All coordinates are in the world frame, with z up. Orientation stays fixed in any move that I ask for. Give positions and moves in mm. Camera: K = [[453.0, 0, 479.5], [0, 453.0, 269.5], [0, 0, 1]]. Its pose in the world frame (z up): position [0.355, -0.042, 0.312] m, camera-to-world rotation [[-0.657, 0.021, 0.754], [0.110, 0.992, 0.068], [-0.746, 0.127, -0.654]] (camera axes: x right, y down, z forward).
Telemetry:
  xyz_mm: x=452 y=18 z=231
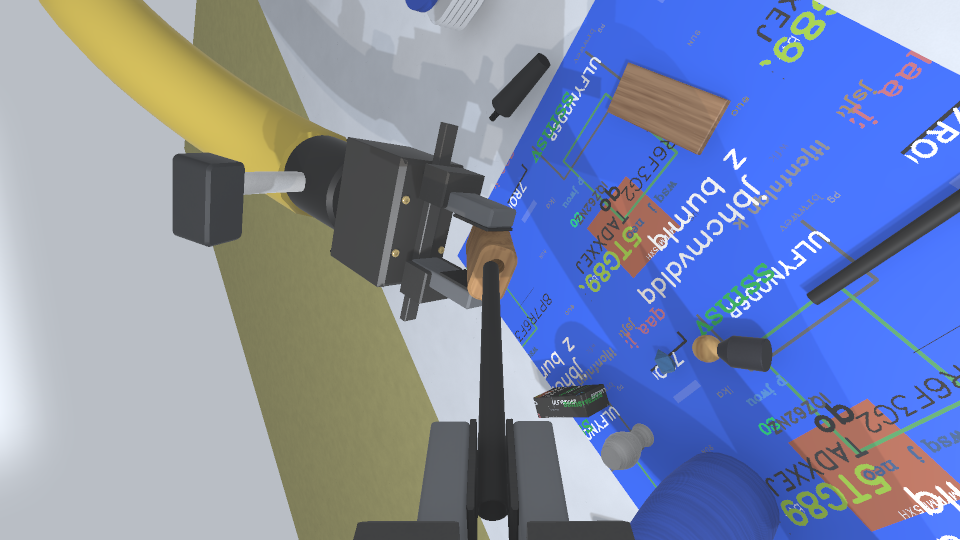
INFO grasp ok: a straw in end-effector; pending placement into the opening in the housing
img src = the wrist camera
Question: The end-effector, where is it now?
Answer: x=452 y=18 z=231
